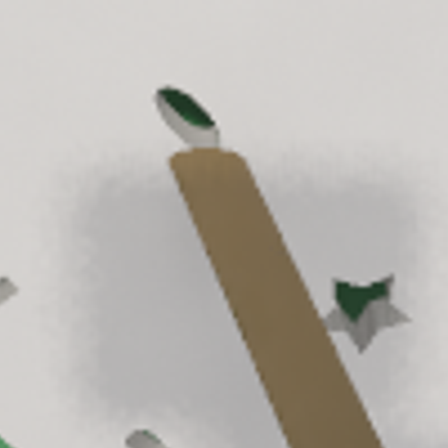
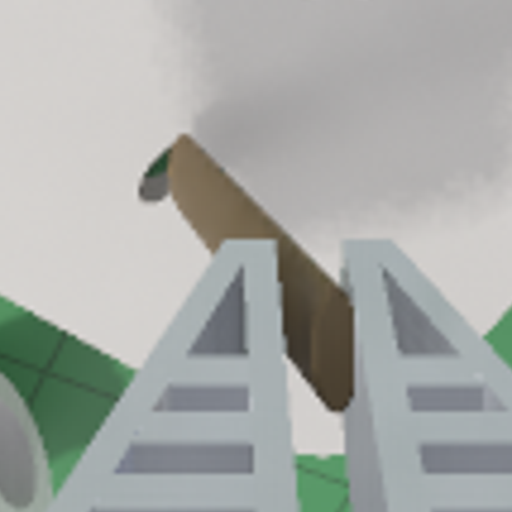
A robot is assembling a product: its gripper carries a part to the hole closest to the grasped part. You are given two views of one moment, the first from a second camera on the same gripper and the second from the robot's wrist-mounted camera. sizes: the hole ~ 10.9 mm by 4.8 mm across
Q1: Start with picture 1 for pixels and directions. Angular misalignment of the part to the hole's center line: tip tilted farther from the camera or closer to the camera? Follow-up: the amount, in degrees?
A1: 18.0° closer

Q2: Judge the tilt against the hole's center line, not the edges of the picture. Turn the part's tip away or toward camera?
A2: away

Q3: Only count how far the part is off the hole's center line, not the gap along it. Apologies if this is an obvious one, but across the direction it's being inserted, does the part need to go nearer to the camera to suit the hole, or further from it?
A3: nearer

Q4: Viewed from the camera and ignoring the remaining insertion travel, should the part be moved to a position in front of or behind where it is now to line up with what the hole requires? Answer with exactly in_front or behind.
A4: in_front

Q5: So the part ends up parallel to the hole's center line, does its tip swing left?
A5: No

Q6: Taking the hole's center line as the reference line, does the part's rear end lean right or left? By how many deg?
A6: 12.2° right

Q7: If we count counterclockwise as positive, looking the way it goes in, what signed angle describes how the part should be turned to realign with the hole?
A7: -34.4°

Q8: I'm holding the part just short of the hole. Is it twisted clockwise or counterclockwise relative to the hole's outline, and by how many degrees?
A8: Counterclockwise, 34.4 degrees.
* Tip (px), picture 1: (205, 158)
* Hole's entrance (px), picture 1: (188, 120)
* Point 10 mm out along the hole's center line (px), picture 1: (193, 159)
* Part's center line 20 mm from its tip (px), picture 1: (262, 283)
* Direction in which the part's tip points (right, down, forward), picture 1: [-0.34, -0.71, 0.62]
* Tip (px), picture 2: (184, 173)
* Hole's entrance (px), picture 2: (166, 172)
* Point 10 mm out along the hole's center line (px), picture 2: (164, 215)
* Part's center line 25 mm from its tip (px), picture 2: (226, 222)
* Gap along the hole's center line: 4.3 mm
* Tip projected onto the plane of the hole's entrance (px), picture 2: (184, 155)
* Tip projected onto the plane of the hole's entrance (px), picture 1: (203, 142)

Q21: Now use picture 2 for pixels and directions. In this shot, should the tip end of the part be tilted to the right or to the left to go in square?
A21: It should be tilted to the right.

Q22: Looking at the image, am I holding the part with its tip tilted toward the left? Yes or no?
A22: Yes
